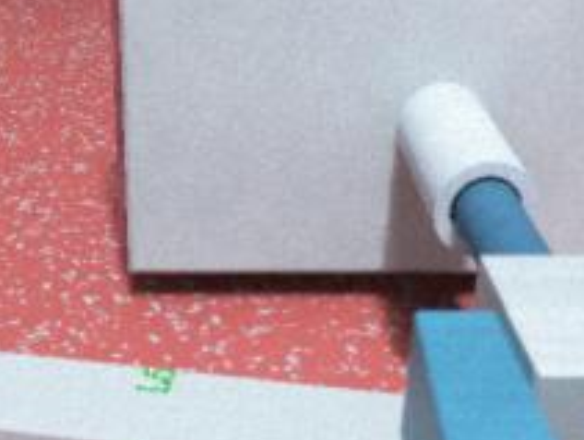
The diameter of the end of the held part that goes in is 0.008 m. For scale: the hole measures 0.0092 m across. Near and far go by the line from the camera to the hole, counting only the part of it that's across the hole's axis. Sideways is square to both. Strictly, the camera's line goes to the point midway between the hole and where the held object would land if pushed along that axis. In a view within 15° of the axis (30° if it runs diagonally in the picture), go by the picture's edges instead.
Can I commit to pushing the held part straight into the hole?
Yes. It's lined up and straight, so slide it straight in.
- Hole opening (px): [485, 210]
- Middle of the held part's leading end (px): [486, 210]
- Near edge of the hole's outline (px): [470, 181]
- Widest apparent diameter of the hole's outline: 76 px
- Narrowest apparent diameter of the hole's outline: 64 px
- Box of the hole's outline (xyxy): [449, 176, 522, 243]
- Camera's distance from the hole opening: 14.8 cm
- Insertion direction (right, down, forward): [0.00, -0.55, 0.84]
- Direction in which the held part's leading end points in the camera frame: [0.00, -0.54, 0.84]
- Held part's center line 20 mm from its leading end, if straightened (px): [525, 284]
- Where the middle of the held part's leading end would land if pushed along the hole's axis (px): [486, 210]
